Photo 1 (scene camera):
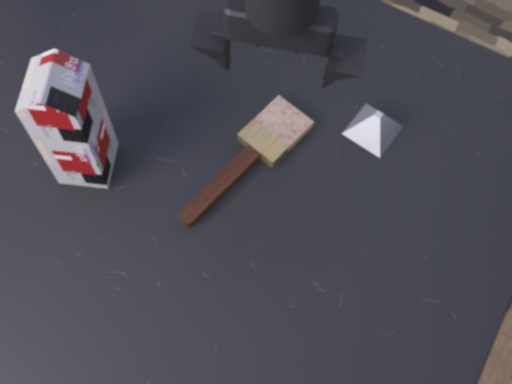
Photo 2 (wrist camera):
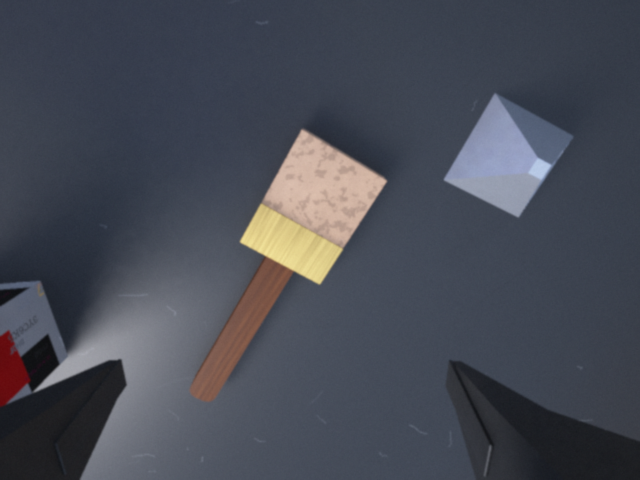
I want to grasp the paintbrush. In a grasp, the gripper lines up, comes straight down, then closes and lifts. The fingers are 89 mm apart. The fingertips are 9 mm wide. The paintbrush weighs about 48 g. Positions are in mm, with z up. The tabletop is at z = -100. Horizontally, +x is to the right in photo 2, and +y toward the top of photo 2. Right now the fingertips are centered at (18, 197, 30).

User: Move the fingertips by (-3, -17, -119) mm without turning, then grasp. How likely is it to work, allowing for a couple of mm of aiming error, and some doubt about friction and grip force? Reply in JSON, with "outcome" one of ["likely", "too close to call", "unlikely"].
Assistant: {"outcome": "too close to call"}

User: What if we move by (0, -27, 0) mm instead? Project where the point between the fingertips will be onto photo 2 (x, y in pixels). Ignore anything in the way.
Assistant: (288, 447)

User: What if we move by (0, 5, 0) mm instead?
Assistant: (284, 358)

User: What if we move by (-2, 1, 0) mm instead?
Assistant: (276, 369)
